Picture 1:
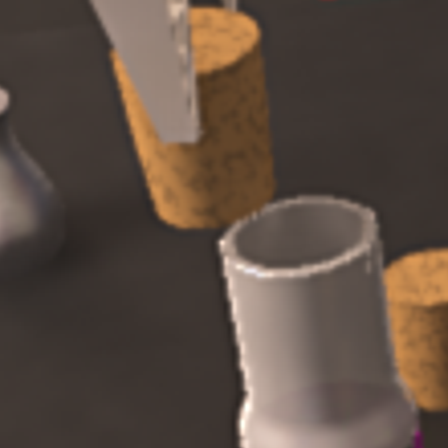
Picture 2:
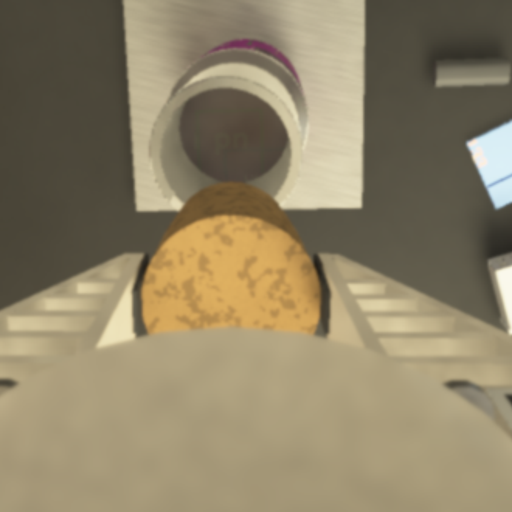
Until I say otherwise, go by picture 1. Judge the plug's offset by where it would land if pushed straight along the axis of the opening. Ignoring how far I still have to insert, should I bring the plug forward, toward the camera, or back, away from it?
I should bring it forward.
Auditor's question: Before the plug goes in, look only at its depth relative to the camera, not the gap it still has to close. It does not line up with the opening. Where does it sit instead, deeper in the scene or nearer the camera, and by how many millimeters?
Deeper in the scene, 3 mm
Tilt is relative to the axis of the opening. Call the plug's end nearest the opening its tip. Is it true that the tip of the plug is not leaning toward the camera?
Yes
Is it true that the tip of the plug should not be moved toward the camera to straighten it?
No
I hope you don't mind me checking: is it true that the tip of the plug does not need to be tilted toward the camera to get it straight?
No
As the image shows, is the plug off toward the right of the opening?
No
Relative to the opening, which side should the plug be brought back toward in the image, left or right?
Right
